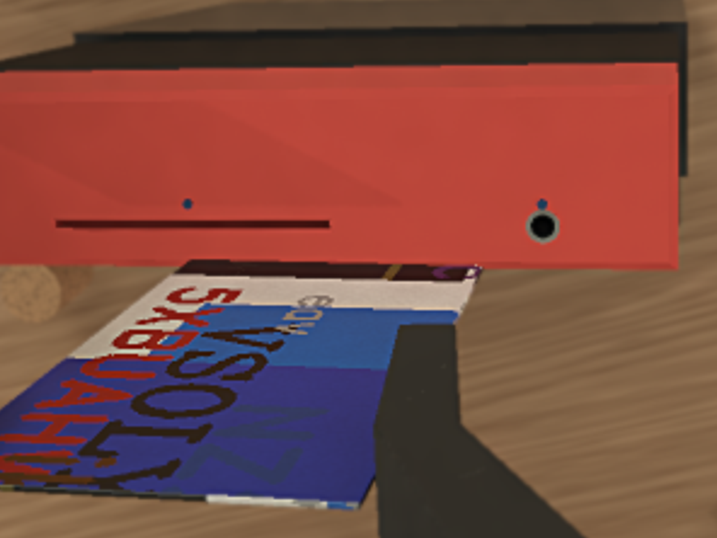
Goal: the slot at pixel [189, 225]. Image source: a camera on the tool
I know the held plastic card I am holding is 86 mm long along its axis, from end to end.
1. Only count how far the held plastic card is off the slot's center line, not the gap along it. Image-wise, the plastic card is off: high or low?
Low
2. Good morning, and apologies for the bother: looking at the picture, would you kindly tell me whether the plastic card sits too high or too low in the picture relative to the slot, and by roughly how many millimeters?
Too low, by 4 mm
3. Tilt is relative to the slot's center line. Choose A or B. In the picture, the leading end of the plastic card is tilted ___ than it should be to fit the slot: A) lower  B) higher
B
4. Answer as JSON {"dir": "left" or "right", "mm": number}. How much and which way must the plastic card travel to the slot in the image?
{"dir": "left", "mm": 31}
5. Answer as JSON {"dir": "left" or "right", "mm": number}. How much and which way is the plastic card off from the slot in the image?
{"dir": "right", "mm": 31}
